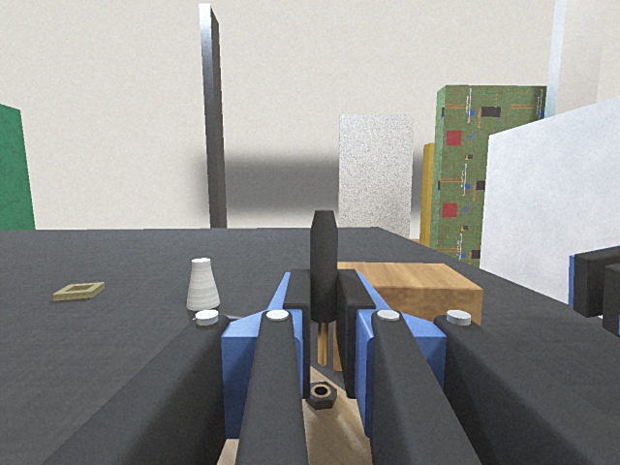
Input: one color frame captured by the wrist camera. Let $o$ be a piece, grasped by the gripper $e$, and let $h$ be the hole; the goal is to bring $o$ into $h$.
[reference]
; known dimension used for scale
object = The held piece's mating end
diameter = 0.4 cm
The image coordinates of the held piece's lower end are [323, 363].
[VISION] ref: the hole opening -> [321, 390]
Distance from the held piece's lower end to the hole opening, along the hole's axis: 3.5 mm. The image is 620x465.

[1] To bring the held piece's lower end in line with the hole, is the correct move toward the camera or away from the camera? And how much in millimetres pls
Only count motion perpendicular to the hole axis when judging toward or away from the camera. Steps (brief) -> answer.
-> Tip at [323, 363], hole at [321, 390]
Gap along the axis ≈ 3.5 mm
Pushed straight in, it lands at [323, 372]
Its miss has a component of 18.6 px away from the camera
Scale that way ≈ 1.79 px/mm
Offset = 18.6 / 1.79 = 10.4 mm
=> 10.4 mm toward

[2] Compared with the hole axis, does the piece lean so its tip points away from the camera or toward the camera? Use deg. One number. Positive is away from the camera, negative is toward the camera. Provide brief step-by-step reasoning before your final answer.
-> If it were straight, the piece would be seen about 58° from end-on
It's seen about 58° from end-on
Its back end leans 58 - 58 = 0°
=> 0
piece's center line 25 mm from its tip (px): [323, 298]
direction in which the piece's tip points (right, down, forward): [0.00, 0.99, 0.14]
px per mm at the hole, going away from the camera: 2.0
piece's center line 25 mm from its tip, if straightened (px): [323, 298]
